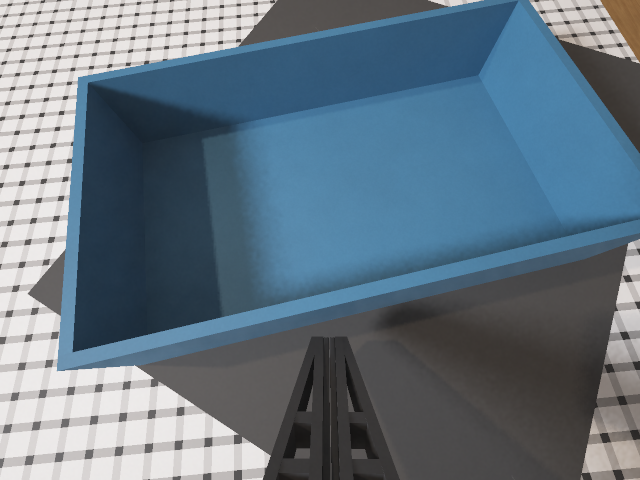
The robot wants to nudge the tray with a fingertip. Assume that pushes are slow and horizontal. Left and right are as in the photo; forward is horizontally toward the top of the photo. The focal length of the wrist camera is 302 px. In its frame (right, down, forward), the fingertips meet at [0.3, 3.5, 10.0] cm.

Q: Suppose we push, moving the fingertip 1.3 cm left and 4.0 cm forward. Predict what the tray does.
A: It slides, and turns clockwise by about 15° (seen from above).

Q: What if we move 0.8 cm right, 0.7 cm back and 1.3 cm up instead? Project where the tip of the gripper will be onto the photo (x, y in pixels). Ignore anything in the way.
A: [356, 372]

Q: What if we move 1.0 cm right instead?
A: [359, 346]

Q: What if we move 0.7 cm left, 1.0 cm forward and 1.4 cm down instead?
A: [312, 318]

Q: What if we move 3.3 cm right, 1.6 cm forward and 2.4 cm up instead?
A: [448, 282]

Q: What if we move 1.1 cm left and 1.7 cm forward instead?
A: [298, 293]
